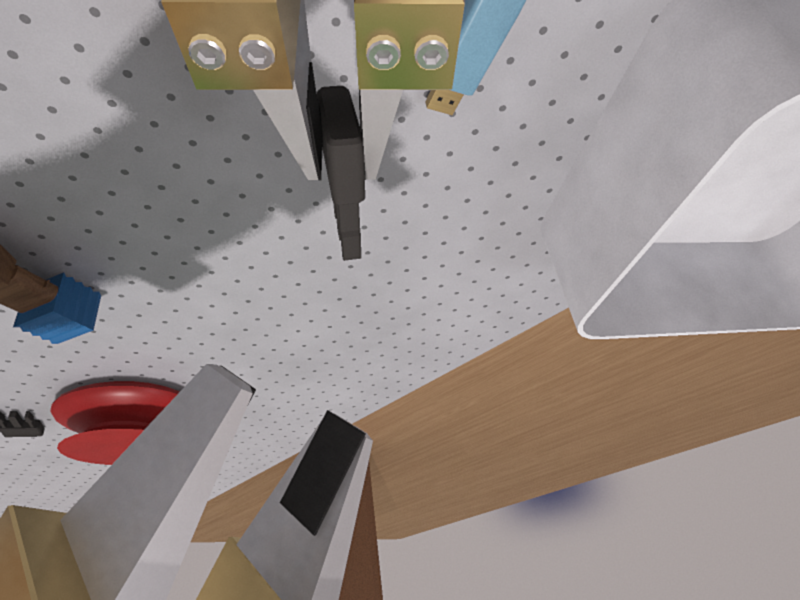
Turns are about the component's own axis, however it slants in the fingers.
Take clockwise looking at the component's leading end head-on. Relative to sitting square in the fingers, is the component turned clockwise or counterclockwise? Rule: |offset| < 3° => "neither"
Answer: Clockwise
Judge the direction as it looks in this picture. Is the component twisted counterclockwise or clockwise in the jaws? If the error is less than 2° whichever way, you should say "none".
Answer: Counterclockwise
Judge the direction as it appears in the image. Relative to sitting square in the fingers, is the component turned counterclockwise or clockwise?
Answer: Counterclockwise
